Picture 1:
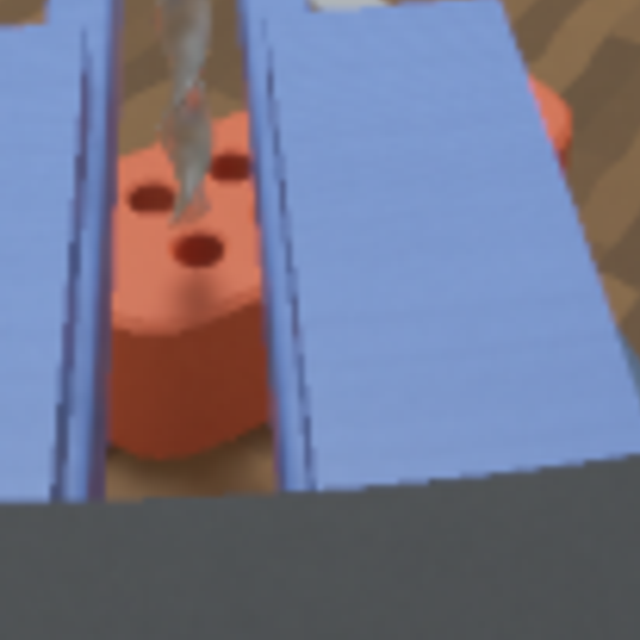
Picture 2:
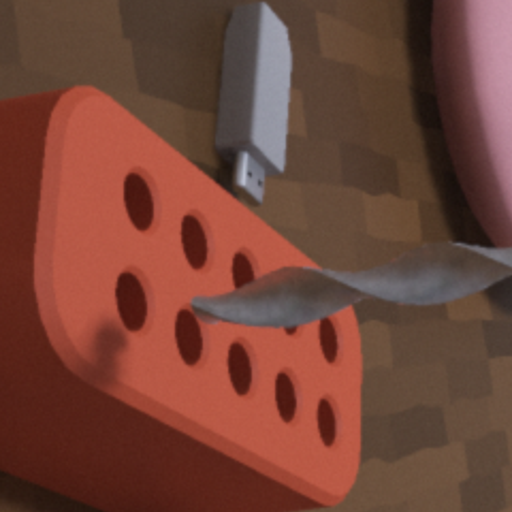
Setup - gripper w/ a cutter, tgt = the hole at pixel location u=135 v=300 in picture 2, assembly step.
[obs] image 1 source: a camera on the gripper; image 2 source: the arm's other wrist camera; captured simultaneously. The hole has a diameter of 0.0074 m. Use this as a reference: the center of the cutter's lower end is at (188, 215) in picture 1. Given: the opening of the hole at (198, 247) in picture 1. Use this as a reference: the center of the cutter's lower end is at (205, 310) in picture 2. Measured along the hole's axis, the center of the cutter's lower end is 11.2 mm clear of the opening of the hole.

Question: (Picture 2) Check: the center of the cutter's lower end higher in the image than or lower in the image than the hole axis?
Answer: Lower
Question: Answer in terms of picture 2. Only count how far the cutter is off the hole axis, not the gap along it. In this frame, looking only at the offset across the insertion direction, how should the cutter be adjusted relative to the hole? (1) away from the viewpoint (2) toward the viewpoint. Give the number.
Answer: 1
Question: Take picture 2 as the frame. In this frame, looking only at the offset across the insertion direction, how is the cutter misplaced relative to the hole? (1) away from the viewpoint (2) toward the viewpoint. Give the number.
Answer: 2
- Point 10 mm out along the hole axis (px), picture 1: (196, 195)
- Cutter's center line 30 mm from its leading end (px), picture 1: (182, 31)
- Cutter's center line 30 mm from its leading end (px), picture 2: (451, 270)
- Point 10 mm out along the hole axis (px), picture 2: (213, 288)
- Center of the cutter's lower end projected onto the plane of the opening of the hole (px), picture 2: (116, 324)
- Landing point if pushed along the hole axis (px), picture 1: (191, 274)
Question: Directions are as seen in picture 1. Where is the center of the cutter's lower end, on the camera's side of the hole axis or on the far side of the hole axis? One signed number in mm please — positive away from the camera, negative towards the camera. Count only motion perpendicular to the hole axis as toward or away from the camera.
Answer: -6
